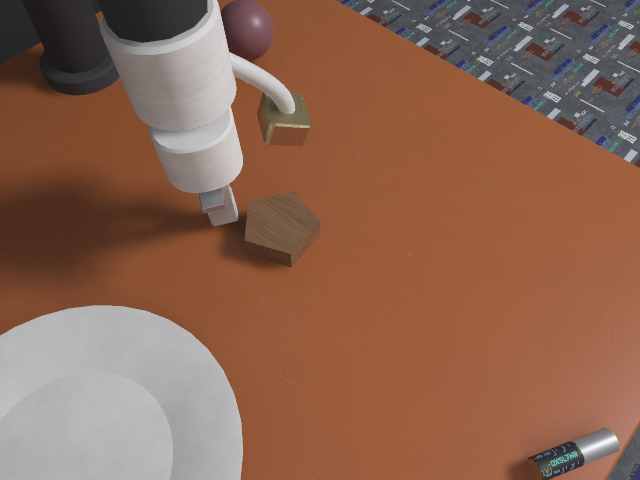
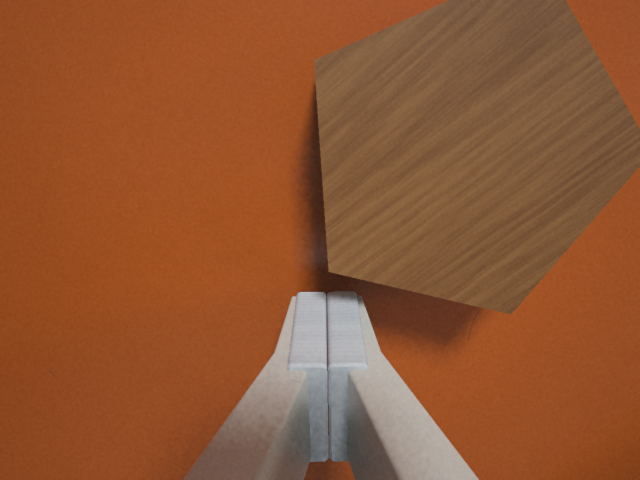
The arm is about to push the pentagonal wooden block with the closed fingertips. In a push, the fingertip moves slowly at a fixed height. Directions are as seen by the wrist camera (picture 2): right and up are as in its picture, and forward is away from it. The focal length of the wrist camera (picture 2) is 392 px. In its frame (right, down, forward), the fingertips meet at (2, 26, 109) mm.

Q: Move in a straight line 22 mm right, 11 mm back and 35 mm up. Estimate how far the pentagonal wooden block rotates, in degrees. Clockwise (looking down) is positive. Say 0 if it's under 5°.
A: 0

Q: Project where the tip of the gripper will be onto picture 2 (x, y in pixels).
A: (414, 204)
